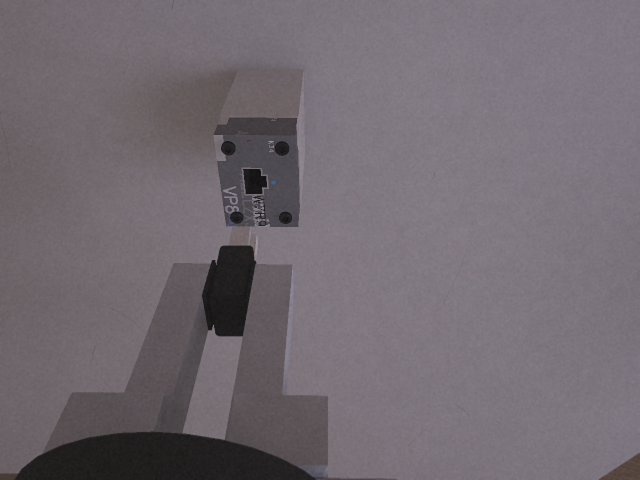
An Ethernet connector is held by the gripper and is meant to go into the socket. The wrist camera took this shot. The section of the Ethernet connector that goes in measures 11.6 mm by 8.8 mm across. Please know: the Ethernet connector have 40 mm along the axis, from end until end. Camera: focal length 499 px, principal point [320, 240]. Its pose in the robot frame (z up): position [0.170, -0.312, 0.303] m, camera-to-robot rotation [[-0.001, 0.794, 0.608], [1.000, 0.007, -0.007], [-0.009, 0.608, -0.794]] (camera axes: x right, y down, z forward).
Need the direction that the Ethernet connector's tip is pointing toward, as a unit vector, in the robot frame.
[0.00, -0.04, -1.00]
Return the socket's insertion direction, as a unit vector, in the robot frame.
[0.00, 0.00, -1.00]
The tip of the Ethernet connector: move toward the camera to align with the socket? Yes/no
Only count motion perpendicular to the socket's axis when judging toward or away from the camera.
yes
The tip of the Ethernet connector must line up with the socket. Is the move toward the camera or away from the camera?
toward
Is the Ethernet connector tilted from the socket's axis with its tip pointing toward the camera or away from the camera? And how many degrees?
away, 0.7 degrees
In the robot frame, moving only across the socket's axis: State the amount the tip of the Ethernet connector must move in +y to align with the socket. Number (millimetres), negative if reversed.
-0.1
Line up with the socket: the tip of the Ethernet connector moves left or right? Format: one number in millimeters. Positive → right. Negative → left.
-0.9
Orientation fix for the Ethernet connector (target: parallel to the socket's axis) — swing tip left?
no
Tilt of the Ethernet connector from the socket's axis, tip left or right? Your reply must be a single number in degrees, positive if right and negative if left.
-2.3
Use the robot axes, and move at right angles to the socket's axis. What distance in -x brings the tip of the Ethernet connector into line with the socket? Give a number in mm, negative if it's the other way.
3.0
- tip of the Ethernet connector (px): [242, 238]
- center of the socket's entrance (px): [253, 181]
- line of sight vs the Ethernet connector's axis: 37.7 degrees
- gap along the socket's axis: 36.3 mm
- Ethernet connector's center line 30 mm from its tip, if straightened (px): [230, 294]
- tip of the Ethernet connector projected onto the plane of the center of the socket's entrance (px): [253, 187]
